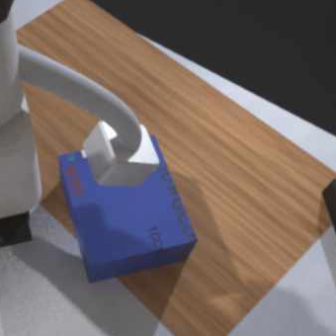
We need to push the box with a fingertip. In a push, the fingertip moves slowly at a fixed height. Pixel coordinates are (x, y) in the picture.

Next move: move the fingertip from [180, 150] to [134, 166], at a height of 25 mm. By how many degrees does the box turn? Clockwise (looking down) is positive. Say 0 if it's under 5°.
-18
